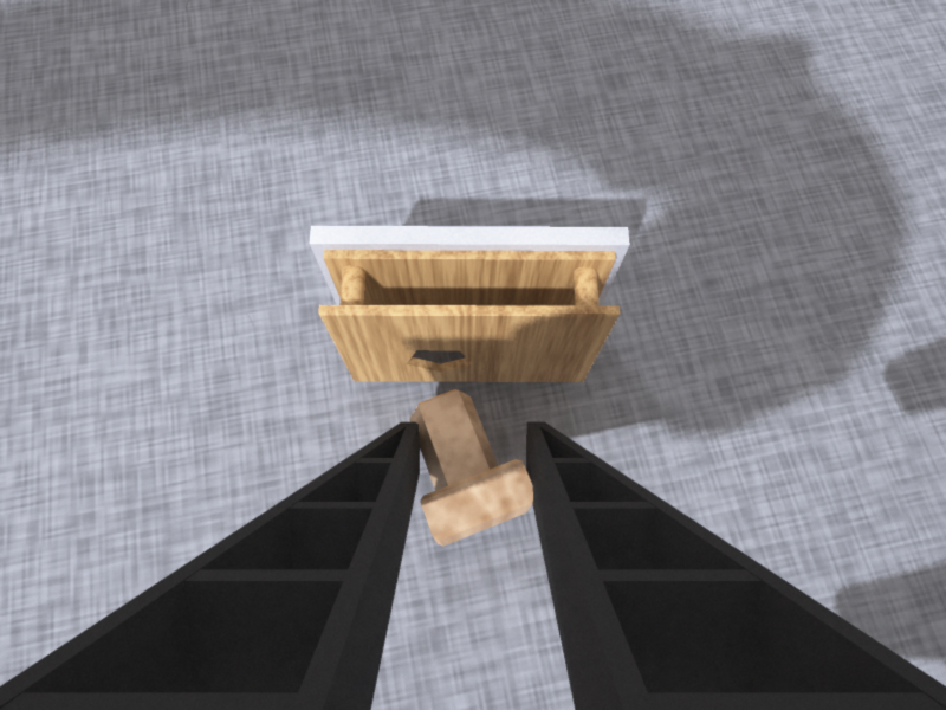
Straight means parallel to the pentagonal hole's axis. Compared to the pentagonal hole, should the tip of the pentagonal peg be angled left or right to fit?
Right.
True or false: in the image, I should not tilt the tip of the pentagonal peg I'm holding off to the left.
True
